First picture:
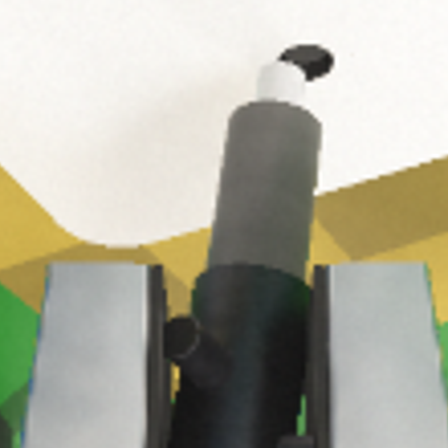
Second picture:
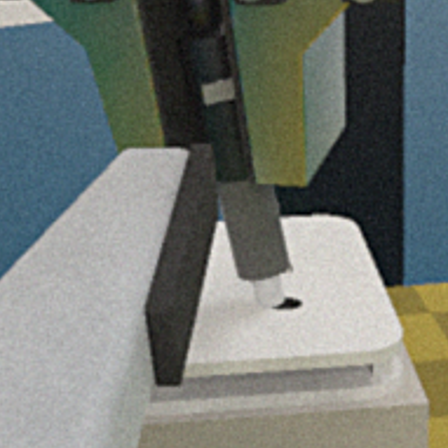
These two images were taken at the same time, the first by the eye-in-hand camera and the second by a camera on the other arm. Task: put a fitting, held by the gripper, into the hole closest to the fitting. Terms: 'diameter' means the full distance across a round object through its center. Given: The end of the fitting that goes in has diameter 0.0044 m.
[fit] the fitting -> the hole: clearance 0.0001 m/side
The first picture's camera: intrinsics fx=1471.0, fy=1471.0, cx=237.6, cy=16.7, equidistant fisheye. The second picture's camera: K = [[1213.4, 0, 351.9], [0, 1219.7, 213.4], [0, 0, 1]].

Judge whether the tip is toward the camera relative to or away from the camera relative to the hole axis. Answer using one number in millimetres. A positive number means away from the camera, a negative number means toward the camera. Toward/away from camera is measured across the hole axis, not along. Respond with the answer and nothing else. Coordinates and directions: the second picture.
0

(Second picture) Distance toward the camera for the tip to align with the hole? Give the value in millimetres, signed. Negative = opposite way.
0

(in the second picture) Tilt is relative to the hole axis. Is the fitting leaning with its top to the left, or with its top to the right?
Top to the left

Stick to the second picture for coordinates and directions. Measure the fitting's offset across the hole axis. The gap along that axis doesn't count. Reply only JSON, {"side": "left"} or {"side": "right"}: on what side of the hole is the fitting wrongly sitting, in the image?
{"side": "left"}

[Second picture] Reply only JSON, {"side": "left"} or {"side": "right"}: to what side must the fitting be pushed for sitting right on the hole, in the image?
{"side": "right"}

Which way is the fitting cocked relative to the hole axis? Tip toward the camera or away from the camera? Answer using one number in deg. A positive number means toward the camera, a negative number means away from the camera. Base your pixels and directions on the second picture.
-2

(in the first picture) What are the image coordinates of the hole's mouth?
(305, 63)

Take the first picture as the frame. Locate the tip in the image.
(282, 75)

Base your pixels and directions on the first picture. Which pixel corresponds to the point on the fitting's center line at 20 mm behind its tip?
(256, 271)

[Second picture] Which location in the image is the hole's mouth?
(286, 303)

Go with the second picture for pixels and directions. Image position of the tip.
(271, 301)

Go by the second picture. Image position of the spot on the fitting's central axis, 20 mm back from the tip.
(243, 182)

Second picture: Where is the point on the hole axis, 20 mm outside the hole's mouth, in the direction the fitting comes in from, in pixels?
(282, 180)

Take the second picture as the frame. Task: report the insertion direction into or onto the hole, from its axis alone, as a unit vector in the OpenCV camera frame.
[0.01, 0.95, 0.32]

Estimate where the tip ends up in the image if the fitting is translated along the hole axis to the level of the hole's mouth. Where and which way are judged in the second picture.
(271, 304)

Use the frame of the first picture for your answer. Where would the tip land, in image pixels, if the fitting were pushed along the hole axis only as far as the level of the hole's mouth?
(282, 70)

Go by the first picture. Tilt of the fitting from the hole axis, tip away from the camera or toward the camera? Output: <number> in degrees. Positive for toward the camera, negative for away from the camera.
5

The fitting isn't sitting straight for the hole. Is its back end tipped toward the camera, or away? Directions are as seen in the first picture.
Away
